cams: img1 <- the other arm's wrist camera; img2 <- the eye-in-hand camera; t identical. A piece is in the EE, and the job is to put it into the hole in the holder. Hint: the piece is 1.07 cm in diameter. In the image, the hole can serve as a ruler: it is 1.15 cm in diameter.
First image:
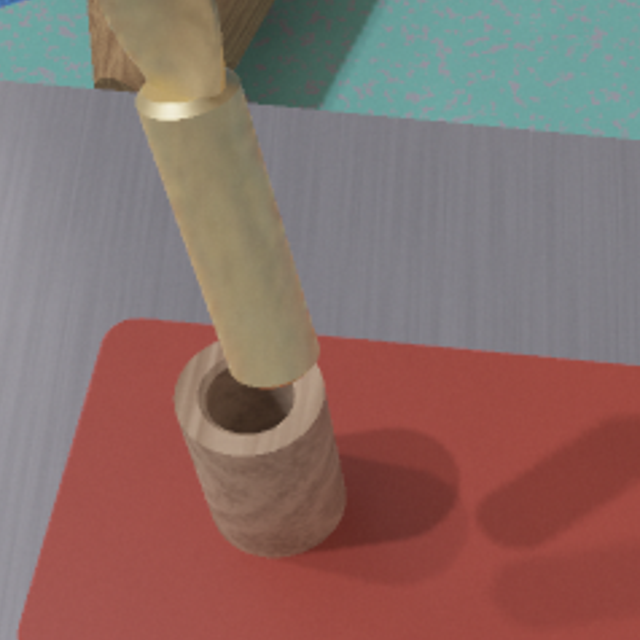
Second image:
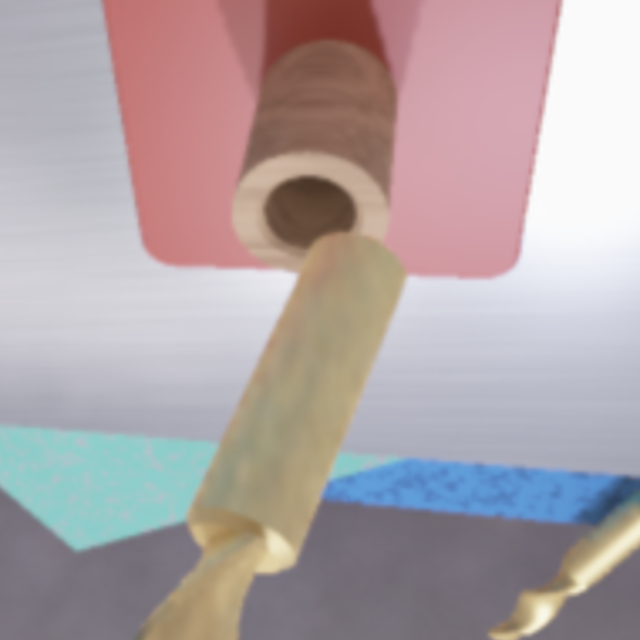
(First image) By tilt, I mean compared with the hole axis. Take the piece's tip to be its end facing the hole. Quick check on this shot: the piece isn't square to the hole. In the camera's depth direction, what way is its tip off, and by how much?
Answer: Toward the camera, 17°

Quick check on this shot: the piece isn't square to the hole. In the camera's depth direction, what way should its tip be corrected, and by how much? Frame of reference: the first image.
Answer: Away from the camera, 17°
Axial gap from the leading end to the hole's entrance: 16.5 mm

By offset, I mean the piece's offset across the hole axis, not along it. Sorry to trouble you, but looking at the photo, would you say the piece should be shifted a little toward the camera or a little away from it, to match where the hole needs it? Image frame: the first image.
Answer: away

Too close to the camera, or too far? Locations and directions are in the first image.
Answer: Too close.
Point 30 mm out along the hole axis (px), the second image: (279, 396)
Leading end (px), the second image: (360, 260)

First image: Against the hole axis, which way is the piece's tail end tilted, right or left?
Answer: Left

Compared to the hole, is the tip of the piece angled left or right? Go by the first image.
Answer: Right.
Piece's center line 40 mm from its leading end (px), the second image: (215, 593)

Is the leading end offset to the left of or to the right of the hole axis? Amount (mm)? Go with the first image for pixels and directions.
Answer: Right, 4.1 mm

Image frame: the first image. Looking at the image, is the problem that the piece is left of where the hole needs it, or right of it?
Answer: It's right of it.
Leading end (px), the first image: (277, 365)
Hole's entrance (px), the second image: (308, 217)
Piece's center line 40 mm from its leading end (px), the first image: (170, 37)
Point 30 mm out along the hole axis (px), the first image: (204, 232)
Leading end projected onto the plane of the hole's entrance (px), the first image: (296, 445)
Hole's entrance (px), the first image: (249, 393)
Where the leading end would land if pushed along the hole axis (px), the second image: (370, 168)

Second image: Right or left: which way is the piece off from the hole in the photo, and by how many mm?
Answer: Right, 6.4 mm

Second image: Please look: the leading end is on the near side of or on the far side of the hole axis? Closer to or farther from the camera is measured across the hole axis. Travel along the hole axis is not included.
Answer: Near side
